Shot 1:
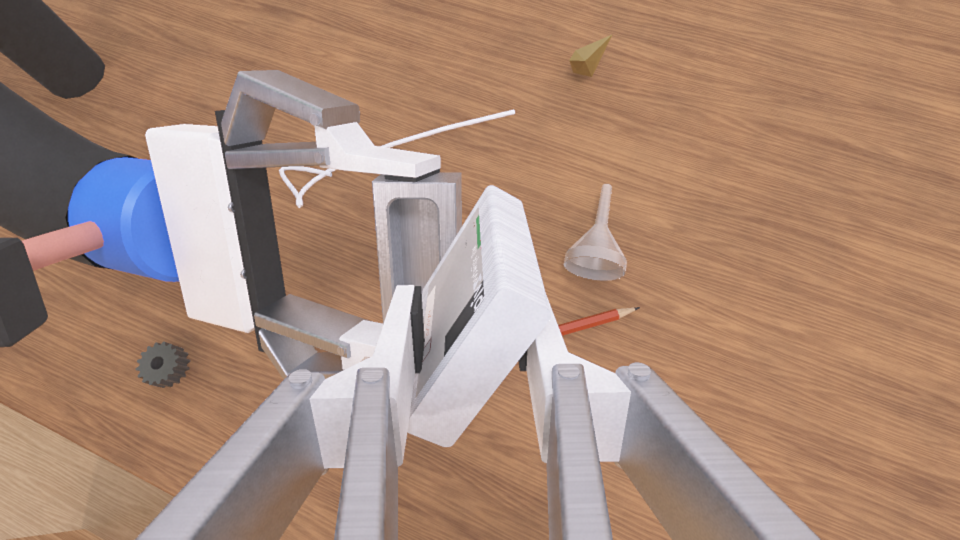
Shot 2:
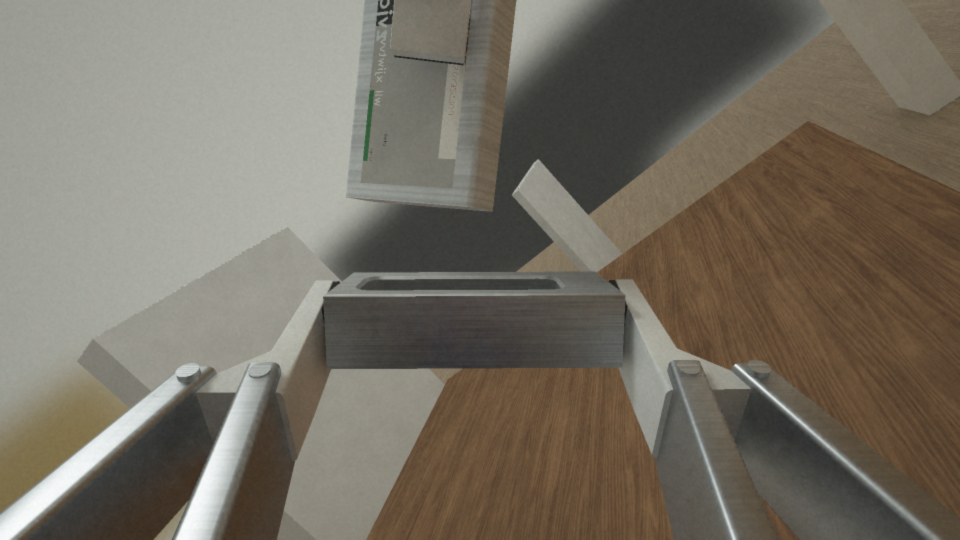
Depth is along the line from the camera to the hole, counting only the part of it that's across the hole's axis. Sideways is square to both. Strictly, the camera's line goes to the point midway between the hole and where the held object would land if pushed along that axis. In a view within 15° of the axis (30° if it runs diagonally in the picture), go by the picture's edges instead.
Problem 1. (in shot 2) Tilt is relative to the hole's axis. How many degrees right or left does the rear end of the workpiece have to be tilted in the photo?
7.0° left.

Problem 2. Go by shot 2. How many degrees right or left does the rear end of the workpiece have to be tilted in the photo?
7.0° left.

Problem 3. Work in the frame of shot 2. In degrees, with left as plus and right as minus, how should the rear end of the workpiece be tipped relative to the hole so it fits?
+7.0°

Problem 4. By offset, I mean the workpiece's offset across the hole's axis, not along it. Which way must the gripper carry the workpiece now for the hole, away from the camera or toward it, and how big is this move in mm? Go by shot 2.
Toward the camera, 26 mm.

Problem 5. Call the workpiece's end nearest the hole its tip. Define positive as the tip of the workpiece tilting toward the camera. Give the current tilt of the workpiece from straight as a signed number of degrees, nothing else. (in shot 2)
5.5

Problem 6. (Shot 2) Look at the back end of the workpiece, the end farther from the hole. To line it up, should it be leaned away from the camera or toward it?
Toward it

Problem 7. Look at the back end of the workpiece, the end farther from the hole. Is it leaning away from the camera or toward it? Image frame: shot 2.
Away

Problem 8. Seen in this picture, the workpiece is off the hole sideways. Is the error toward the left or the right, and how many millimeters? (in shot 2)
Toward the left, 13 mm

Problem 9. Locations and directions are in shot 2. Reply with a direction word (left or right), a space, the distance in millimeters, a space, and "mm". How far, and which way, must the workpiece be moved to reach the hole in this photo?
right 13 mm
